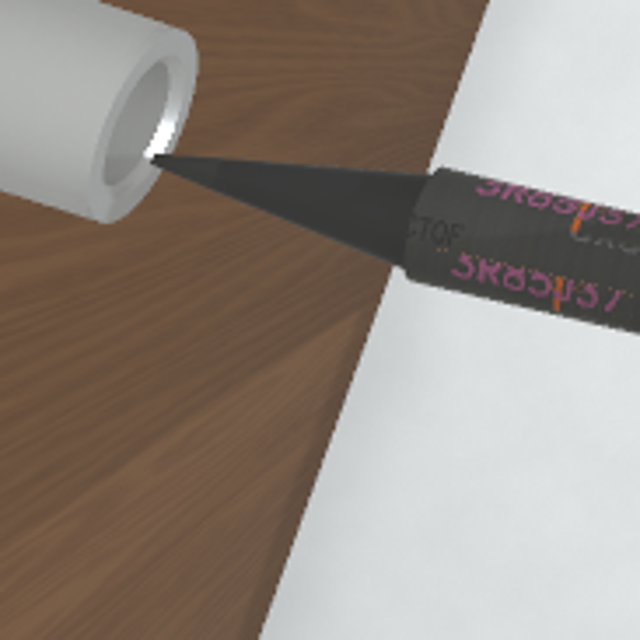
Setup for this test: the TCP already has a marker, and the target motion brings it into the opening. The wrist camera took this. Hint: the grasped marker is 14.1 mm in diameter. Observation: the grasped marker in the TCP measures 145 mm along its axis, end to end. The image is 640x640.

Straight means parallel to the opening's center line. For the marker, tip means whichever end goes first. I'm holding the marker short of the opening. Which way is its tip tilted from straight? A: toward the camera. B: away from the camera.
B
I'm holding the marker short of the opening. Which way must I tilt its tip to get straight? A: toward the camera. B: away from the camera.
A
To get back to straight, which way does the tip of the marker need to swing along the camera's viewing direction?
Toward the camera
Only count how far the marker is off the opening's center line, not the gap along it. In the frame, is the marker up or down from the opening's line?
It's down from the line in the frame.
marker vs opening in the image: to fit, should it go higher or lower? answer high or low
high
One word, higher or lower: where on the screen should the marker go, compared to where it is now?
higher
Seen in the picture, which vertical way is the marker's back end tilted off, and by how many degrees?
Up, 5°
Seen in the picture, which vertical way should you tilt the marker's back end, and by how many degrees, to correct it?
Down, 5°
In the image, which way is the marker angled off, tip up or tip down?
Tip down
